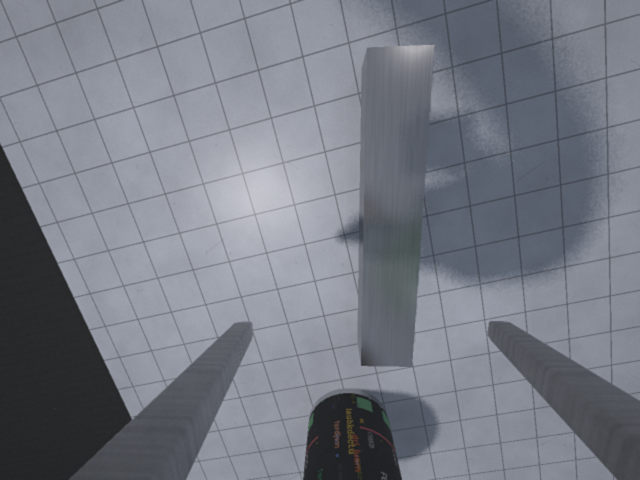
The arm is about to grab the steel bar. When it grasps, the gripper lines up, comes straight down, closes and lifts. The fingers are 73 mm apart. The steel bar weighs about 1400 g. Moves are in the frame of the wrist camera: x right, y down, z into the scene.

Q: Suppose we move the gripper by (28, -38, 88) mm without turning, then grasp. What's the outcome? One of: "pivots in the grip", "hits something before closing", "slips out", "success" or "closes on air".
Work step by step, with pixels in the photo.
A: Open fingertips: (330, 225) and (447, 222)
Their height above the table: 17 mm
Way in: clear.
The fingers overlap it by 11 mm from their tips.
Width at the pads: 33 mm
Once gripped, the pads press on it head-on.
Weight: about 1400 g
Center of mass: (387, 223), 1 mm horizontally from the middle of where it's gripped
The pads can hold that.
Answer: success

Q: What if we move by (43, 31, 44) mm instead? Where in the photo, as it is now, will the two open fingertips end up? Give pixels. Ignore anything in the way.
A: (364, 364) and (522, 365)

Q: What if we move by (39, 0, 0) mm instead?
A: (373, 329) and (614, 328)
